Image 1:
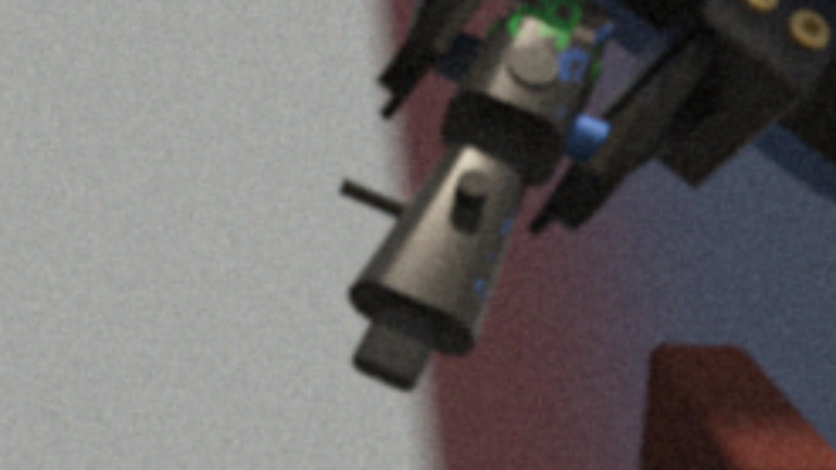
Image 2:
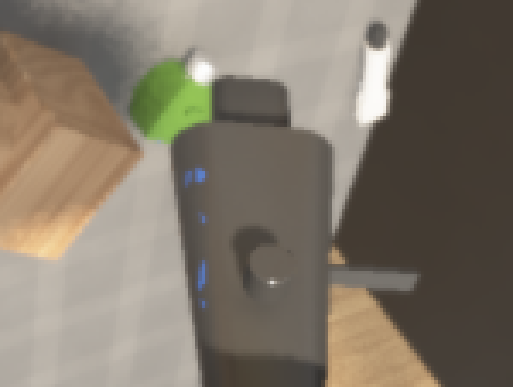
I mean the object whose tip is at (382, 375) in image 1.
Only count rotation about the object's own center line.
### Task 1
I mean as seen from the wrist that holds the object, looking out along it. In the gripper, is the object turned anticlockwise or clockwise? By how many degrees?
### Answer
15 deg clockwise
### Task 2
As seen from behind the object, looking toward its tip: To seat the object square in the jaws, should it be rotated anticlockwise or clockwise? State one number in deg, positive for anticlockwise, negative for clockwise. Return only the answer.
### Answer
15
